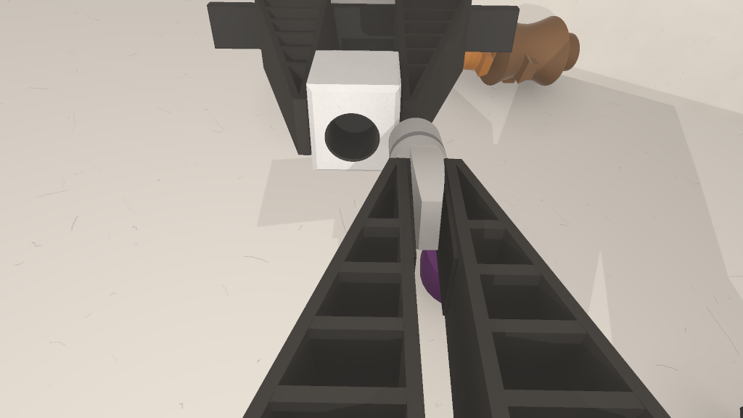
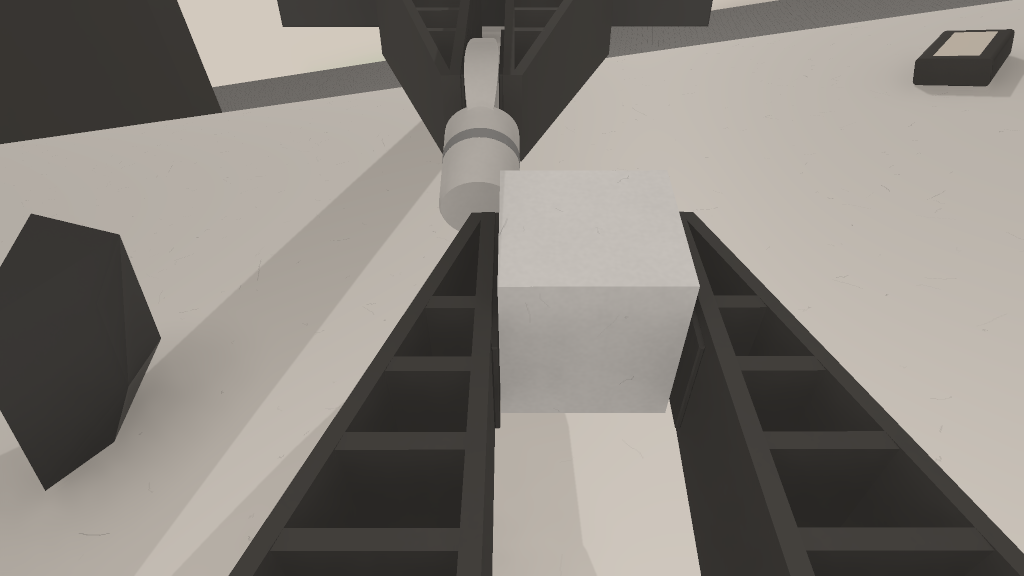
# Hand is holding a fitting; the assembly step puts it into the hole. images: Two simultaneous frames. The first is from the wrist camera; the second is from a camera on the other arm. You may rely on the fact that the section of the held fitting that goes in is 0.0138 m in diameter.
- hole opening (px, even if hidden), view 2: [579, 240]
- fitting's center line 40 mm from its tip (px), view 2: [484, 67]
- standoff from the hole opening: 5 mm
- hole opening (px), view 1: [352, 138]

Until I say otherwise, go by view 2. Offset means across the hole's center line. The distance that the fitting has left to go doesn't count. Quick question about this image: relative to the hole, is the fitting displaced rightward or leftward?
It's displaced leftward.

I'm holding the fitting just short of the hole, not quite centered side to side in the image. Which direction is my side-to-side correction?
Rightward.
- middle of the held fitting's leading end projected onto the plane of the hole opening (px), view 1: [413, 131]
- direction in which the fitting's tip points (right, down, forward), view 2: [0.00, 0.80, -0.60]

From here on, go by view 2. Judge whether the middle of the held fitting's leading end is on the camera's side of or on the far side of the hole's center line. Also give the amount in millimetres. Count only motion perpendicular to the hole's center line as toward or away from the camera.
camera's side, 3 mm

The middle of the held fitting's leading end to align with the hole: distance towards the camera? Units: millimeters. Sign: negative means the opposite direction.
-3
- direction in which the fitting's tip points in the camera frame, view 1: [0.01, -0.50, 0.87]
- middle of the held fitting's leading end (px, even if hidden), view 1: [414, 141]
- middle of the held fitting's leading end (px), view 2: [479, 210]
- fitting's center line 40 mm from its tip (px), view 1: [428, 220]

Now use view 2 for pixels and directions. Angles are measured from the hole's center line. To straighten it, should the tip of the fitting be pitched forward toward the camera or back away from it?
The tip should be pitched forward toward the camera.

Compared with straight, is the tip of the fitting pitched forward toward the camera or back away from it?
The tip is pitched back away from the camera.
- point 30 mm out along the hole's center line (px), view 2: [569, 141]
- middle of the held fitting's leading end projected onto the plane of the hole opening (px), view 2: [478, 230]

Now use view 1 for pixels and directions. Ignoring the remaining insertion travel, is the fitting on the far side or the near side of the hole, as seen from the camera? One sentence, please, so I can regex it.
It is on the near side.

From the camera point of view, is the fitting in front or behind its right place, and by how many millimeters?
In front, 2 mm
